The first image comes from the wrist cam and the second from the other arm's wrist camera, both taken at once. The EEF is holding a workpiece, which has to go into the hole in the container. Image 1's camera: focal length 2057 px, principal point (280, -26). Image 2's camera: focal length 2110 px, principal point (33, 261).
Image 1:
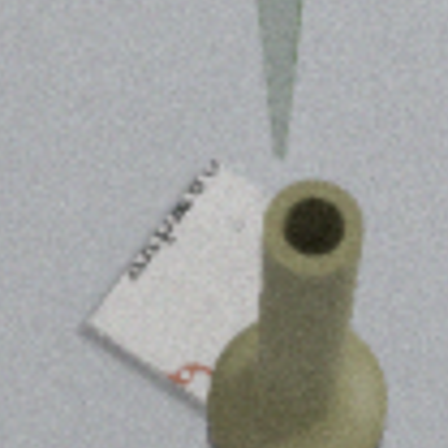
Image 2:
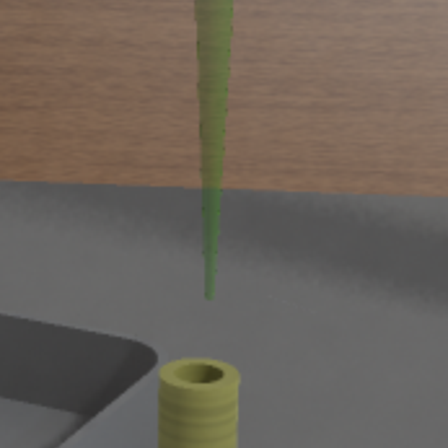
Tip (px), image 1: (279, 154)
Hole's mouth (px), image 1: (313, 226)
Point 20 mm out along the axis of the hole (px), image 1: (322, 133)
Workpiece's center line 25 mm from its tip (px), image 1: (279, 21)
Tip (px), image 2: (209, 299)
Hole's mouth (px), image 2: (199, 373)
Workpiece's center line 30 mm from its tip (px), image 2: (213, 49)
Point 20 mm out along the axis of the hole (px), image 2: (203, 211)
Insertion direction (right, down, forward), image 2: [0.00, 0.94, 0.34]
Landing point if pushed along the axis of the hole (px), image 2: (207, 358)
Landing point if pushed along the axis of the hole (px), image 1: (278, 188)
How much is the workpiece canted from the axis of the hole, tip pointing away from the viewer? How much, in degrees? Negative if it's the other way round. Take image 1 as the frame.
0
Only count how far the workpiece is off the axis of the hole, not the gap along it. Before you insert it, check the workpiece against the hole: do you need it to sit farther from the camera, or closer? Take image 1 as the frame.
Closer
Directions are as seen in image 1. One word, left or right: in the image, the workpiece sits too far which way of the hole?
left
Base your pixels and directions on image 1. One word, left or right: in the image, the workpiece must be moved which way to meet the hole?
right
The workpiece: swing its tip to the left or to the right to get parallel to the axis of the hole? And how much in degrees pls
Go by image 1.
Left, 1°
